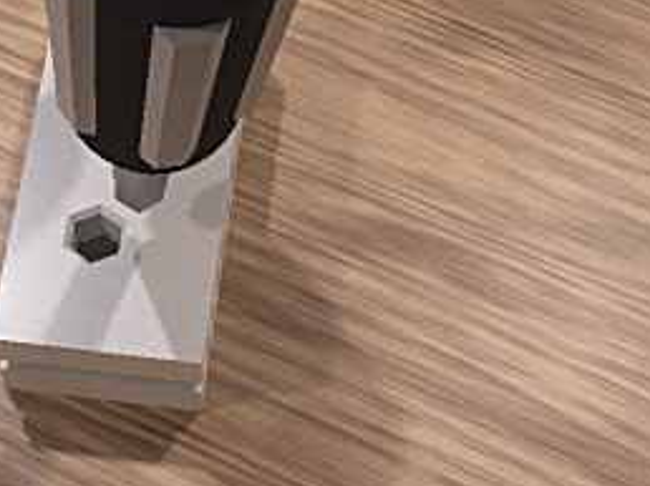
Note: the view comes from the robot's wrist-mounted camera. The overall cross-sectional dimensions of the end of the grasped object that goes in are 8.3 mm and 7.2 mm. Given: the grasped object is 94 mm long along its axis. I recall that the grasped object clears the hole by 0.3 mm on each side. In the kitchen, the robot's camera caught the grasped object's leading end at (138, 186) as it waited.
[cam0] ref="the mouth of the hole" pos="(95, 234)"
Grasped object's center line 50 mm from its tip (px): (153, 68)

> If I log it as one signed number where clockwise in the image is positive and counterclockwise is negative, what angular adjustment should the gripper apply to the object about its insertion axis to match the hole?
8°

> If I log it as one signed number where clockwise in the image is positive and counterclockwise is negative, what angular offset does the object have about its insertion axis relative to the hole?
-8°
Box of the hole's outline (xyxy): [69, 210, 122, 258]

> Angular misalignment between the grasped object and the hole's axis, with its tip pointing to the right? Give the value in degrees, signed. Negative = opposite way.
-2

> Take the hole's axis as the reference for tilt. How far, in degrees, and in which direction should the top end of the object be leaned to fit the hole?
2° to the left

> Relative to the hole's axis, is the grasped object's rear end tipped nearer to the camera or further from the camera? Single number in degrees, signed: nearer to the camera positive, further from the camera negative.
22

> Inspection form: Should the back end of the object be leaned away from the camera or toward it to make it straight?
The back end should be leaned 22° away from the camera.
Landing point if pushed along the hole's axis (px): (141, 219)
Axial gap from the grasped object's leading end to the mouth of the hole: 0.008 m

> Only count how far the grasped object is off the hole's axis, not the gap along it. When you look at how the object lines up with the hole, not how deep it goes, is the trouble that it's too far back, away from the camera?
Yes

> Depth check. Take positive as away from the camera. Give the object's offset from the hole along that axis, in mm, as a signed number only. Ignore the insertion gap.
+2
